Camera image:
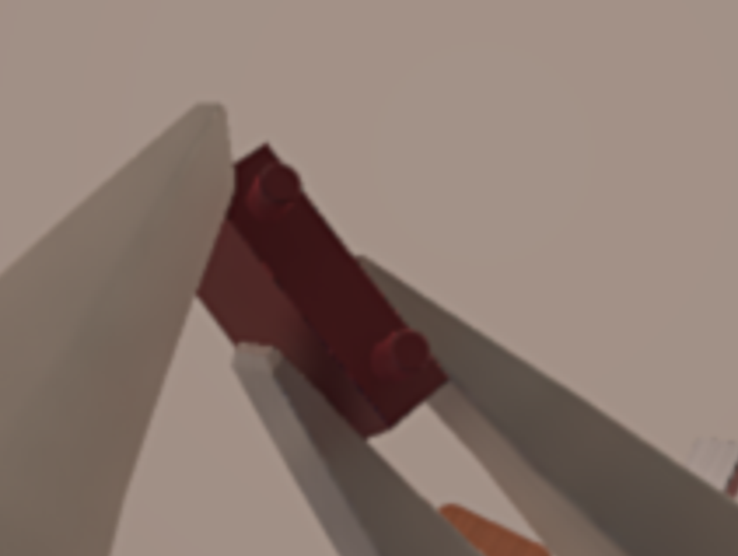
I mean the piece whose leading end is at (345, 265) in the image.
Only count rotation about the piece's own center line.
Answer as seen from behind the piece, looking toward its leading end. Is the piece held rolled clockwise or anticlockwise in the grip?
anticlockwise
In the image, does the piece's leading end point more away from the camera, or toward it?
toward
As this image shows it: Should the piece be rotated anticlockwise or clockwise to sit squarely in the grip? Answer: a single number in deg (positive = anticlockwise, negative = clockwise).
13
